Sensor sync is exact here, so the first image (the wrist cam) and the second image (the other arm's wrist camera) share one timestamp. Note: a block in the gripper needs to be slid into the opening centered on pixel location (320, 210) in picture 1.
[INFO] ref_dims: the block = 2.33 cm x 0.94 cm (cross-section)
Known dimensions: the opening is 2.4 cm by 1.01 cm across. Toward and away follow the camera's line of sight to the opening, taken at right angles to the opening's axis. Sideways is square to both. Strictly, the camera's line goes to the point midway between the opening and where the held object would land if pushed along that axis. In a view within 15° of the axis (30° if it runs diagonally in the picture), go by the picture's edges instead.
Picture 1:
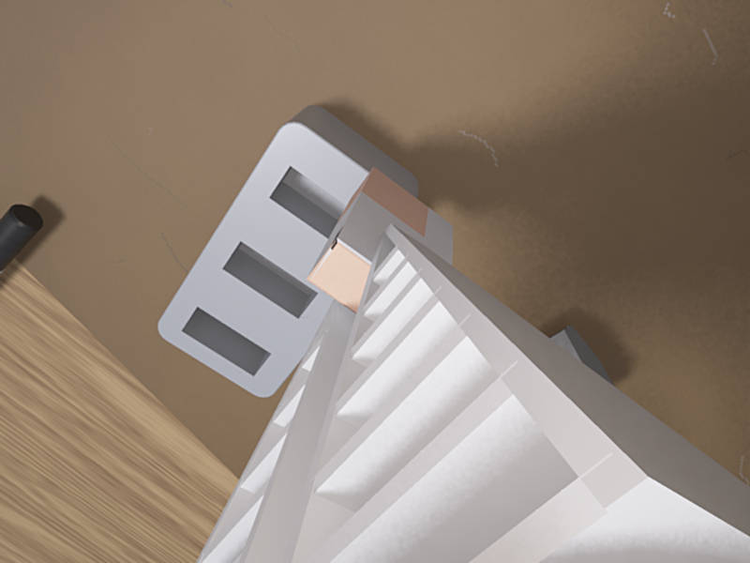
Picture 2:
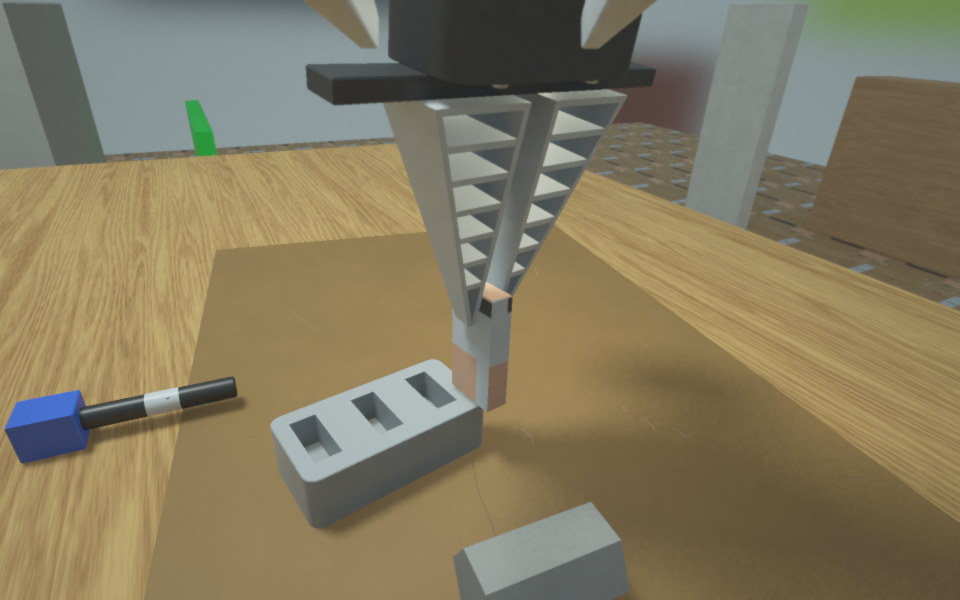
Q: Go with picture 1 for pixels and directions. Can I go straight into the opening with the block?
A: No. Move the block 18.4 mm left and 8.3 mm away from the camera. Then push it straight in.
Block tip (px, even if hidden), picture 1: [402, 211]
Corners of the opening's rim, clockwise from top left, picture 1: [290, 165], [372, 223], [349, 253], [268, 197]
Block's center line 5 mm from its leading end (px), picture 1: [400, 217]
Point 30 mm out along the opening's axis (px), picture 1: [291, 262]
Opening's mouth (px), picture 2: [430, 389]
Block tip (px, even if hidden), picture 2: [478, 394]
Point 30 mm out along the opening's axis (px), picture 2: [429, 326]
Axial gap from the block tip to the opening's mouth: 1.5 mm
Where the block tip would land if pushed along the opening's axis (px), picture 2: [477, 397]
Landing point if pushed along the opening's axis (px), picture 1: [402, 208]
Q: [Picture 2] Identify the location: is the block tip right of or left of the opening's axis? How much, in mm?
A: Right, 19.5 mm
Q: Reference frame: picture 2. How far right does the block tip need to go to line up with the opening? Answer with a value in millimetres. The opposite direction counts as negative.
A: -19.5
